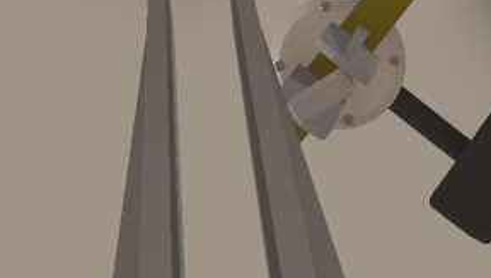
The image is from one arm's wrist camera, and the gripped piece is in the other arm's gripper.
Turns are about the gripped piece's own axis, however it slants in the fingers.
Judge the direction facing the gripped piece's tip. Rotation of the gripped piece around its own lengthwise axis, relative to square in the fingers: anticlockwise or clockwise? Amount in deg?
19° clockwise
